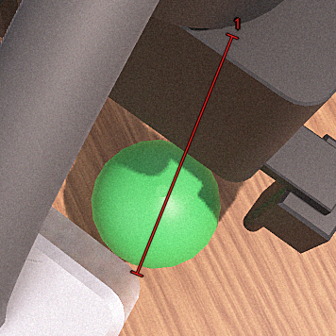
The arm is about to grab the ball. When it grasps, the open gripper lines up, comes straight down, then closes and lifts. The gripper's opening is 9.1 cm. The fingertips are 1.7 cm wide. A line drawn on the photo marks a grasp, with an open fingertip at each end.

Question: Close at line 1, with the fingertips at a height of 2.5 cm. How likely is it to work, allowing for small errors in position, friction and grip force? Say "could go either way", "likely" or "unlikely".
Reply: likely
